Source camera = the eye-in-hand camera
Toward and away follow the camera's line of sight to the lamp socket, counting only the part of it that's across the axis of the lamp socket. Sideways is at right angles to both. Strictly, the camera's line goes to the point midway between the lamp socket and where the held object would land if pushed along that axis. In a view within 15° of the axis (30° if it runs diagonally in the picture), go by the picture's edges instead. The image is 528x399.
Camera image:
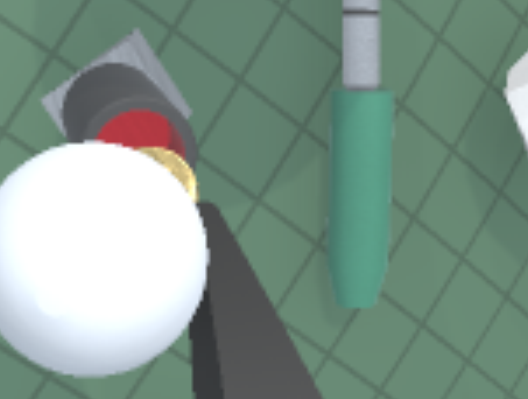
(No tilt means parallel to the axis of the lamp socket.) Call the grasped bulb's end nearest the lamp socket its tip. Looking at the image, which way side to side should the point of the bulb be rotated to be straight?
Left
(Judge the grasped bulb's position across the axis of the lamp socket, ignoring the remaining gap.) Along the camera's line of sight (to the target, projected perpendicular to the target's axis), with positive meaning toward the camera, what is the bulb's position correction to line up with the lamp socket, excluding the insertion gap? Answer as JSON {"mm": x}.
{"mm": 0.9}
